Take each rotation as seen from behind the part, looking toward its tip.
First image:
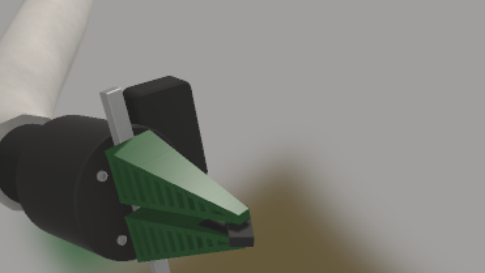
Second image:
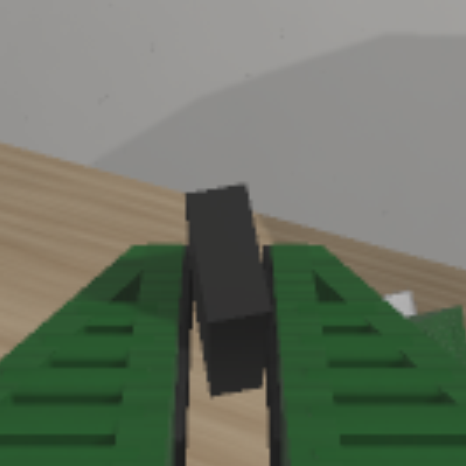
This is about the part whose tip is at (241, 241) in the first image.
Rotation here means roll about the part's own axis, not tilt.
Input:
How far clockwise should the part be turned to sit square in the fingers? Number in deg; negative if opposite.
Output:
10
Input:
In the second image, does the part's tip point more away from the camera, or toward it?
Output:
away
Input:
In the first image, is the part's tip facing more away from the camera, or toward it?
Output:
toward
